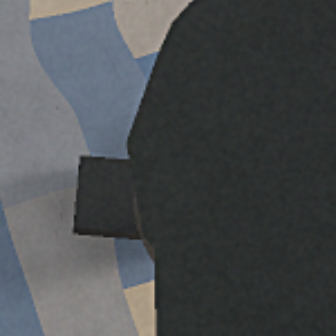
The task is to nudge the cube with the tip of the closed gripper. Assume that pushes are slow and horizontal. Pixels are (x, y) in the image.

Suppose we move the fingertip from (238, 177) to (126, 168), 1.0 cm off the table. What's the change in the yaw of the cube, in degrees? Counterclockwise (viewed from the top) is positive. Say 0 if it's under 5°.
28
